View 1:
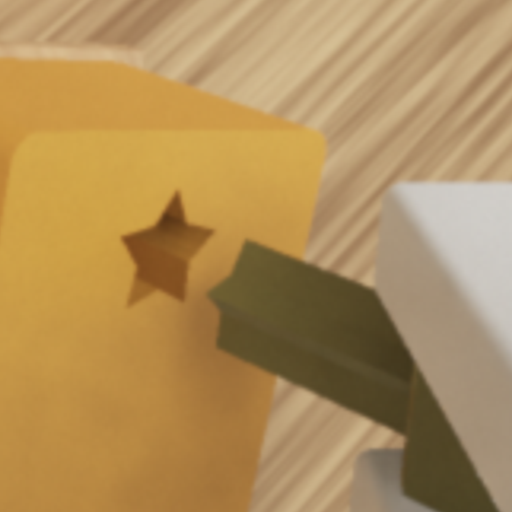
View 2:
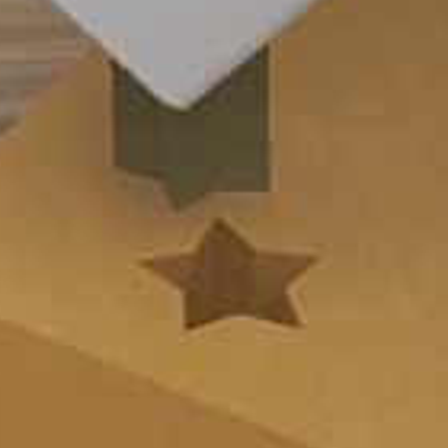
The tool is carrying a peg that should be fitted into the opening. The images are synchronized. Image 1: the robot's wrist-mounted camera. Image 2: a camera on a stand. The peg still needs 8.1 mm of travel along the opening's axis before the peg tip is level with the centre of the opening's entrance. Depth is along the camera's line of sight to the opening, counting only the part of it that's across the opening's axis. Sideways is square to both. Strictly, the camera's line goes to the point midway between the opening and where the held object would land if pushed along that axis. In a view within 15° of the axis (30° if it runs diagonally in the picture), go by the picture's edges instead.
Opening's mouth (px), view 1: (165, 253)
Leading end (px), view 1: (241, 293)
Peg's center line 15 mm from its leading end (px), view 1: (352, 340)
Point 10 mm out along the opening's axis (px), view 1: (226, 283)
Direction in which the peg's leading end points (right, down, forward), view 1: [-0.67, -0.27, 0.70]
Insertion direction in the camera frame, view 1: [-0.58, -0.28, 0.76]
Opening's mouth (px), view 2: (231, 279)
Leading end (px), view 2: (199, 165)
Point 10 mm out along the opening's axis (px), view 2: (242, 182)
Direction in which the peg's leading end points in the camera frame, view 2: [0.06, 0.84, 0.54]
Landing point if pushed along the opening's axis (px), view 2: (190, 243)
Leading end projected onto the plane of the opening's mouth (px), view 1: (192, 268)
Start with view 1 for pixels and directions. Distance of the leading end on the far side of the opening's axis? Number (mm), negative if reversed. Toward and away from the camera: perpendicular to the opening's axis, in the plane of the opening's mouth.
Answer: 5.4
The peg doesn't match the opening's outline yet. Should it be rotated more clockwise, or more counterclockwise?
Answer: It should be rotated more clockwise.
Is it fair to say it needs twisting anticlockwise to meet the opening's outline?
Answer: No
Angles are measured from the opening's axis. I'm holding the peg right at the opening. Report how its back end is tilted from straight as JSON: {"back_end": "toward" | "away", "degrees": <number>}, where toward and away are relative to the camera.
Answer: {"back_end": "away", "degrees": 6}
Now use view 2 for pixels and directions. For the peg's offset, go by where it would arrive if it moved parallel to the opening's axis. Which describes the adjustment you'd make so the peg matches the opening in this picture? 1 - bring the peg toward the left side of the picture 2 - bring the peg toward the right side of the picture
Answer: 2
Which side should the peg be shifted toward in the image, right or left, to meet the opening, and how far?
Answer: Right, 3.6 mm
